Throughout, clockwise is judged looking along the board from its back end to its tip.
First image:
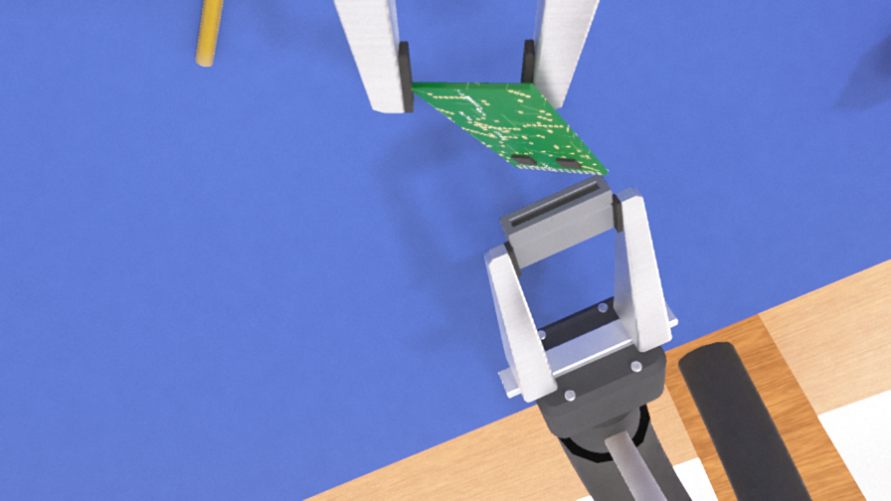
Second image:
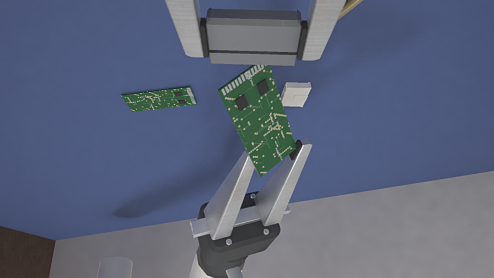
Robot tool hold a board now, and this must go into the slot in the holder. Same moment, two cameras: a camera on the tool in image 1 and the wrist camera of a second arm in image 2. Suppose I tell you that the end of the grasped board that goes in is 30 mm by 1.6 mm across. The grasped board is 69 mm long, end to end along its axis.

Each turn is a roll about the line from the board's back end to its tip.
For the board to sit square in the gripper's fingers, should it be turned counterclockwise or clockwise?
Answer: Counterclockwise
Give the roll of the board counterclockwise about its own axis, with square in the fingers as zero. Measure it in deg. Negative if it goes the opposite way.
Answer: -12
